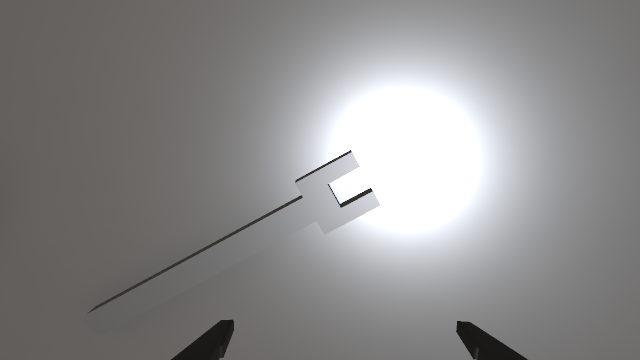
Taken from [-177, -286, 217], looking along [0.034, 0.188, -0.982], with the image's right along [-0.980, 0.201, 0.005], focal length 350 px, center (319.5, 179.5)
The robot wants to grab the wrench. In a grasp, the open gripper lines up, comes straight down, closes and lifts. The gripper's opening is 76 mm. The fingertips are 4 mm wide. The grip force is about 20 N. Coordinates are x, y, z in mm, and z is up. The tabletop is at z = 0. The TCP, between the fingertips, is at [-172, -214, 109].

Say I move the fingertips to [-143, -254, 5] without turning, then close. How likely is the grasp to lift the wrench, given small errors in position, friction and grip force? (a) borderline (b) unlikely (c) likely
a

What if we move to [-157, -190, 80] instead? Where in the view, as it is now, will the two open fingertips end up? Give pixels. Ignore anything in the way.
[231, 340] and [405, 341]
